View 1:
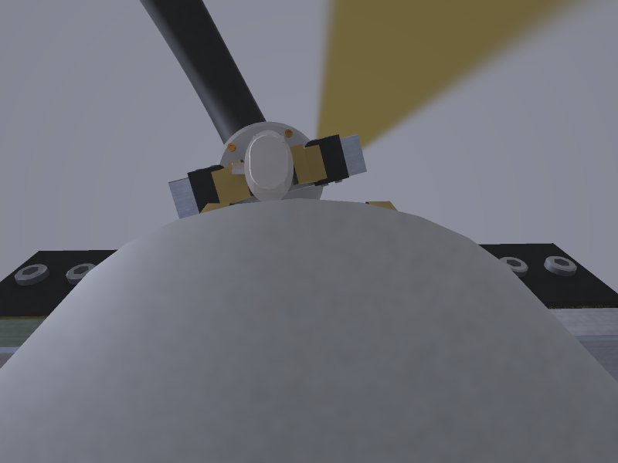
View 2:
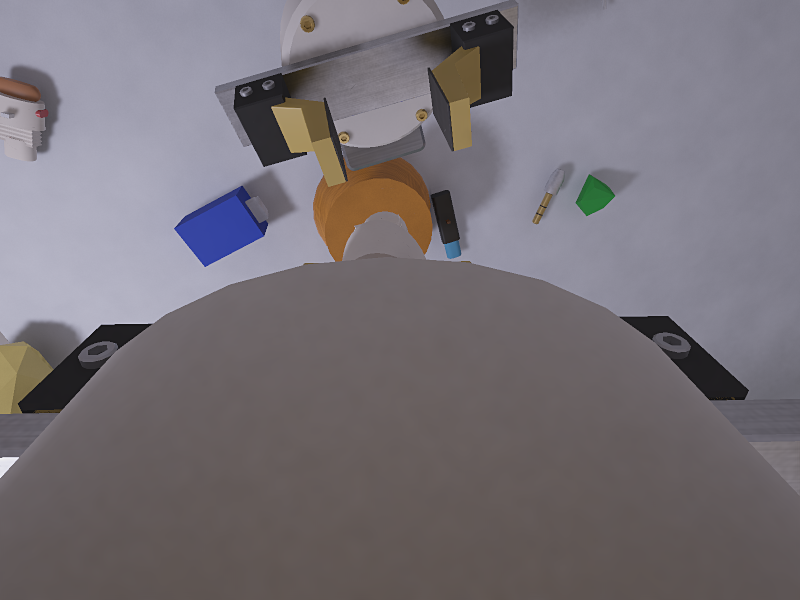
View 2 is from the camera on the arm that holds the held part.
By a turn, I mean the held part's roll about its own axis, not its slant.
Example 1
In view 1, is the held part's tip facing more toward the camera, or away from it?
Toward

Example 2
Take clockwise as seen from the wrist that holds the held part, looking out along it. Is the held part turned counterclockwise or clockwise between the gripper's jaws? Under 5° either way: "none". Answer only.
Counterclockwise
